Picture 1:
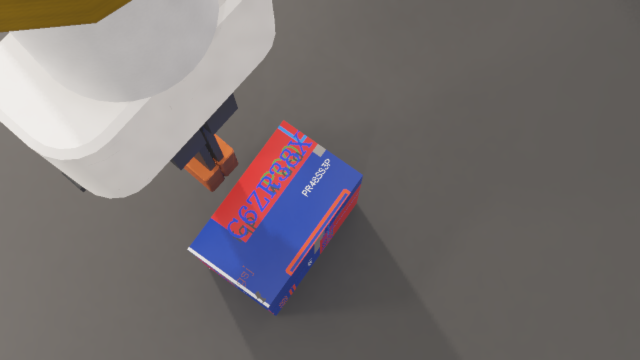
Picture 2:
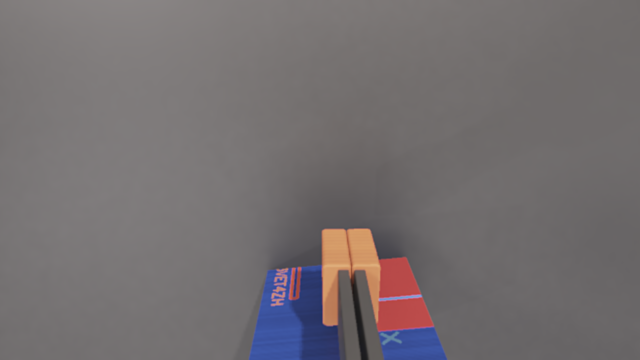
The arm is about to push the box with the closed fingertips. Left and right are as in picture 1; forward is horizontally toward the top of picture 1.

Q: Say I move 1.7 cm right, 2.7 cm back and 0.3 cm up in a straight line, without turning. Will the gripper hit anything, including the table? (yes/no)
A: yes
